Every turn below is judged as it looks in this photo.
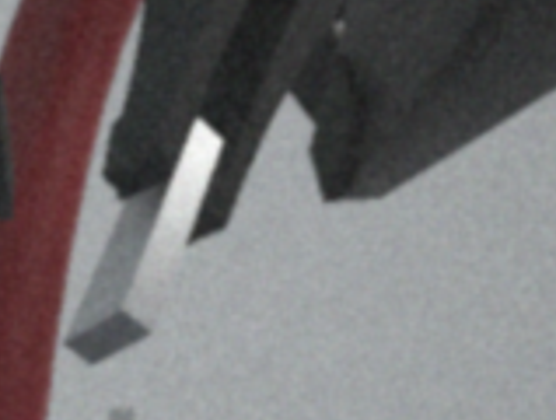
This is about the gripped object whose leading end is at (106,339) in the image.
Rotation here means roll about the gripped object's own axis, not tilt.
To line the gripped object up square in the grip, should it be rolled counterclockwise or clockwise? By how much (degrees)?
clockwise, 9 degrees

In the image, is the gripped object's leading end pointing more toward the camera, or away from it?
toward
